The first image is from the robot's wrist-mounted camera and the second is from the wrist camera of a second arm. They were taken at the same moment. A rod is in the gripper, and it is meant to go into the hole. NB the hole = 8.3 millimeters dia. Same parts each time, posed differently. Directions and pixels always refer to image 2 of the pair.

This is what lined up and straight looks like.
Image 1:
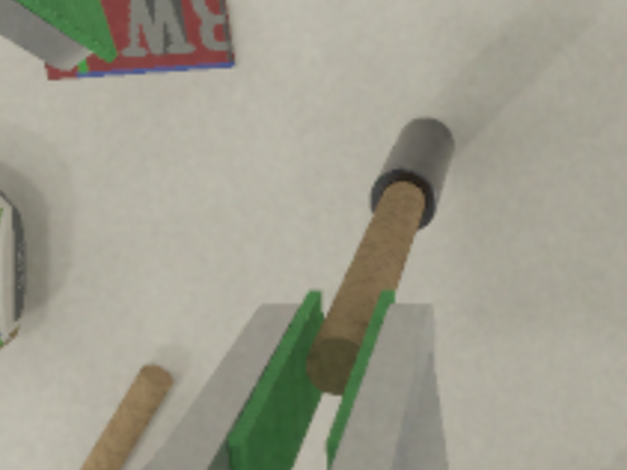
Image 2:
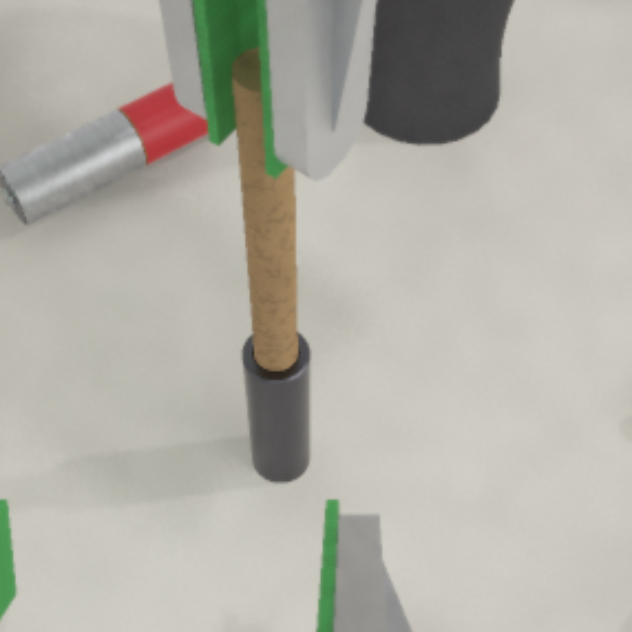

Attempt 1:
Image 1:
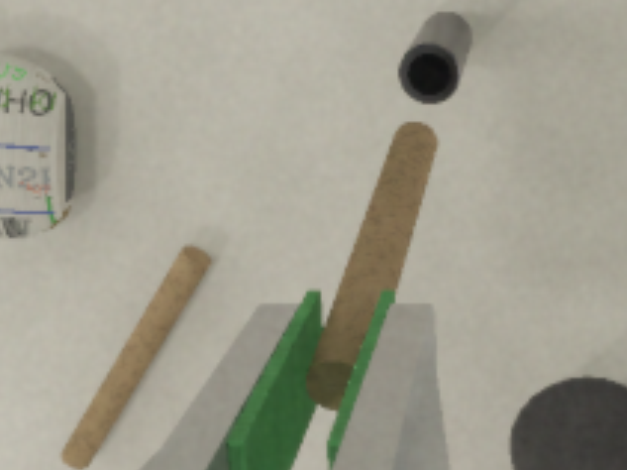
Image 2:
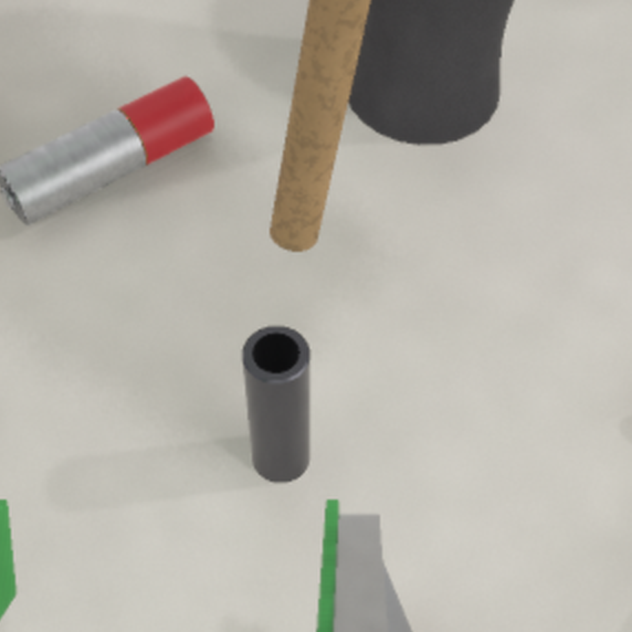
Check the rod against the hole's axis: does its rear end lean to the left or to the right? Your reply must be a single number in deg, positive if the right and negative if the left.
9

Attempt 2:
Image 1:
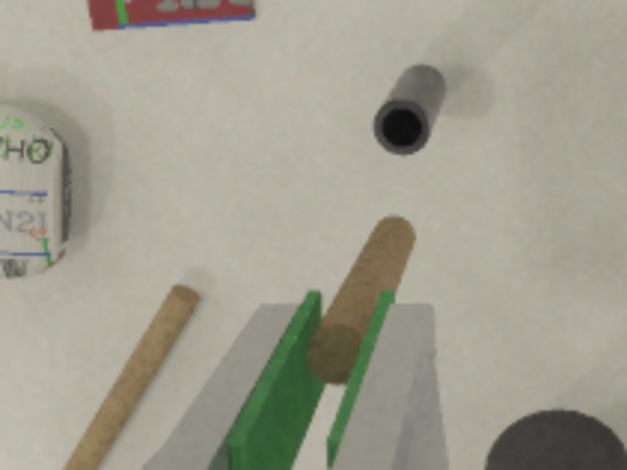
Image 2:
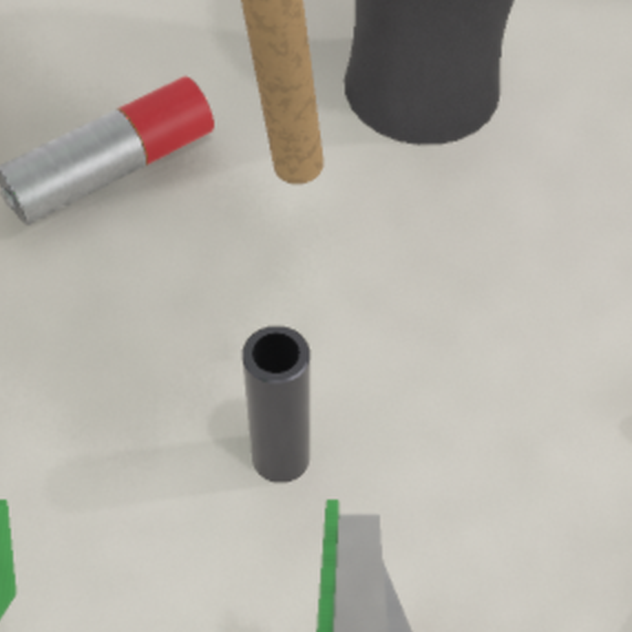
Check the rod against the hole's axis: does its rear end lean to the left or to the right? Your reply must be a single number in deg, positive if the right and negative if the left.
-5
